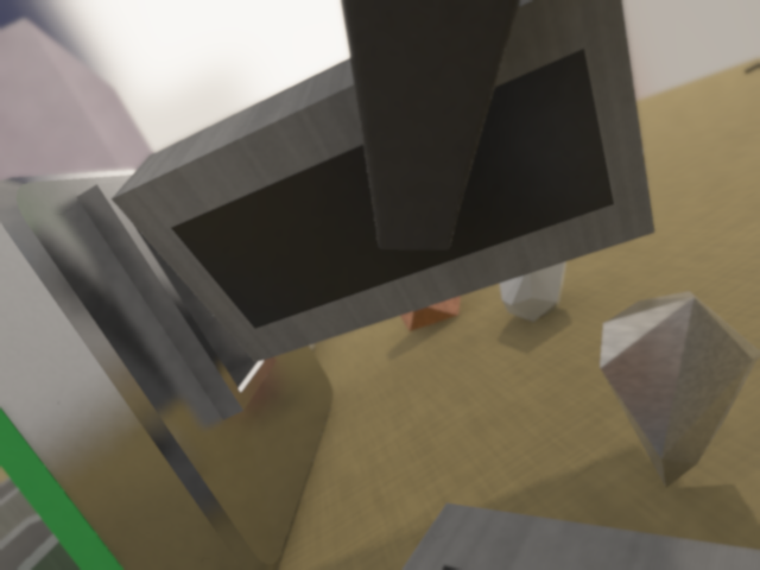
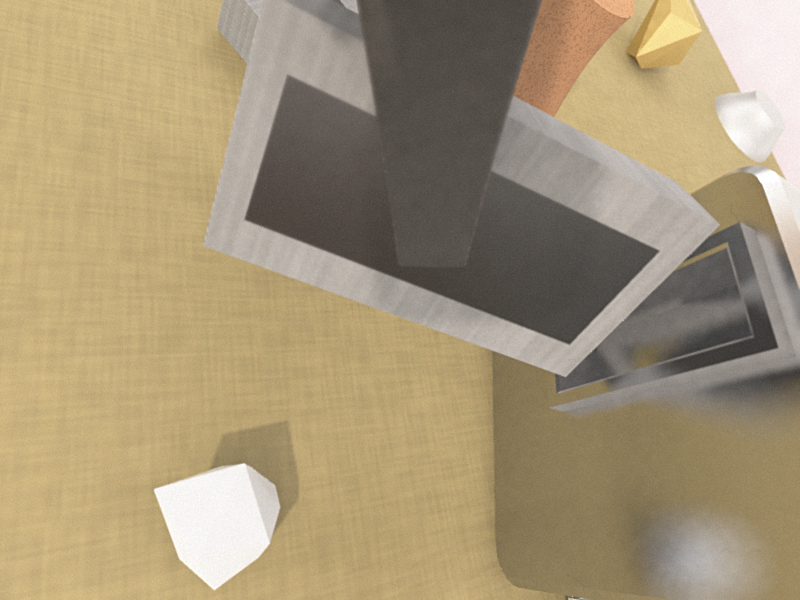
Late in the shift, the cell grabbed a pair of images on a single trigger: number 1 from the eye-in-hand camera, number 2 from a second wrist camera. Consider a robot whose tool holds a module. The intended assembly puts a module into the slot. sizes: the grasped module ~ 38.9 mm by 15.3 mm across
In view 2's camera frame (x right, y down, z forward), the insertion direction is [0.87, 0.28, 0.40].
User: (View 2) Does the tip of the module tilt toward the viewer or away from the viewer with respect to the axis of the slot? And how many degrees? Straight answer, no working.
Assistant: toward, 9°

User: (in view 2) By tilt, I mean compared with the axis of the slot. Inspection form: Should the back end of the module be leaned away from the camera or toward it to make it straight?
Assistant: The back end should be leaned 9° toward the camera.
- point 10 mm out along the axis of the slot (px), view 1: (242, 263)
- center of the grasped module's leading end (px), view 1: (204, 264)
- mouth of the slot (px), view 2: (630, 327)
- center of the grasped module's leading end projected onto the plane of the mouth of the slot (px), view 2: (640, 294)
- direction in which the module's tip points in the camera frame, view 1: [-0.91, 0.32, 0.27]
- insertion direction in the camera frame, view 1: [-0.88, 0.44, 0.18]
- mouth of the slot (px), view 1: (200, 286)
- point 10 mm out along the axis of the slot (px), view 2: (594, 314)

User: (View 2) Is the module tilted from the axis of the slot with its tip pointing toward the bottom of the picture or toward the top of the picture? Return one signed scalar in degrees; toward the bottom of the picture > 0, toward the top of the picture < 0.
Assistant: +1
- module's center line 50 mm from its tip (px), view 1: (466, 159)

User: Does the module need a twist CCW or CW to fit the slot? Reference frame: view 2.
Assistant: It needs a 23° twist CW.

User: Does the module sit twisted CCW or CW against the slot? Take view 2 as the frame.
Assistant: It sits twisted 23° CCW.

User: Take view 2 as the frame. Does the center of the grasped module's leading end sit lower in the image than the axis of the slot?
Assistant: no

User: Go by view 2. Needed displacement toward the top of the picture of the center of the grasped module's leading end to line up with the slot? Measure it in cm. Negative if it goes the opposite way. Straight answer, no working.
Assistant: -0.68
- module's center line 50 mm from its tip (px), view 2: (380, 181)
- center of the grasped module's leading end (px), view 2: (618, 285)
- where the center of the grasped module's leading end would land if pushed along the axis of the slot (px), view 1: (177, 279)
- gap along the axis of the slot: 0.61 cm
